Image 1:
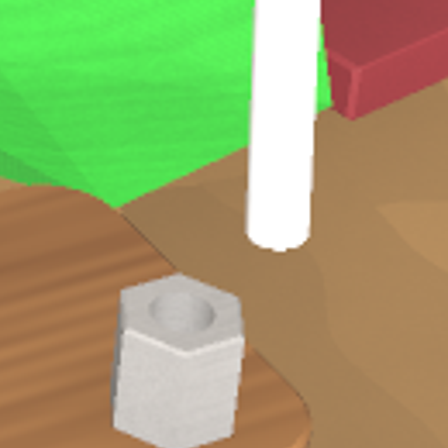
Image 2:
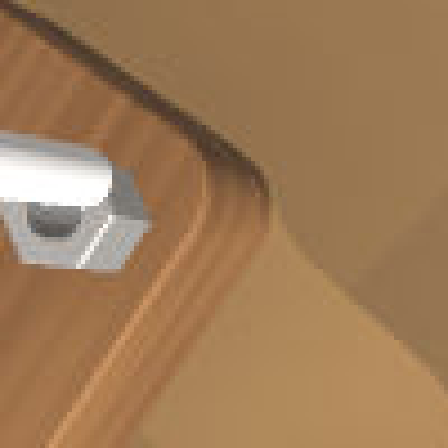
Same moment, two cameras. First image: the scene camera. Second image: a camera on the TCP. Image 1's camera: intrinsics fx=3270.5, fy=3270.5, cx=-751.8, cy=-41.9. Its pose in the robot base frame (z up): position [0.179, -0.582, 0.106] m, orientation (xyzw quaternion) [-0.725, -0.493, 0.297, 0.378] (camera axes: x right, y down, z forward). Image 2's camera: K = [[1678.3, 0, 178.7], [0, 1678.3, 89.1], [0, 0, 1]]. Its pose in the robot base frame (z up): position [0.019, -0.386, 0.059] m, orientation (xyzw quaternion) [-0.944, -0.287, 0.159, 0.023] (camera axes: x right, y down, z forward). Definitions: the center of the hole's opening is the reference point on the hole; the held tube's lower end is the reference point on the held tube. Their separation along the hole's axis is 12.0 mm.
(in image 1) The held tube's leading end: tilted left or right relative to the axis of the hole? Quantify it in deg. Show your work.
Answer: Leading end at (277, 231)
20 mm back along its center line: (284, 66)
If it were straight, that would be at (300, 67)
The difference has a component of 15.8 px left
At about 10.77 px/mm, that's 15.8 / 10.77 = 1.5 mm
Its back end leans asin(1.5 / 20) = 4° that way, so its leading end points right
So: right, 4°
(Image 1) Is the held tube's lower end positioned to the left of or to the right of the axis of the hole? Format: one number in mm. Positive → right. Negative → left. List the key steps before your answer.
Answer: Leading end at (277, 231), hole at (182, 312)
Gap along the axis ≈ 12.0 mm
Pushed straight in, it lands at (264, 324)
Its miss has a component of 82.8 px right
Scale that way ≈ 10.16 px/mm
Offset = 82.8 / 10.16 = 8.1 mm
So: 8.1
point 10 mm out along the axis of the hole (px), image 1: (191, 235)
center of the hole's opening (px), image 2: (54, 210)
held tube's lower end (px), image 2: (84, 177)
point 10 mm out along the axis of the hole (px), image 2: (20, 203)
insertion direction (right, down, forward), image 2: [0.29, 0.14, 0.95]
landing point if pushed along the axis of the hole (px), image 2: (122, 186)
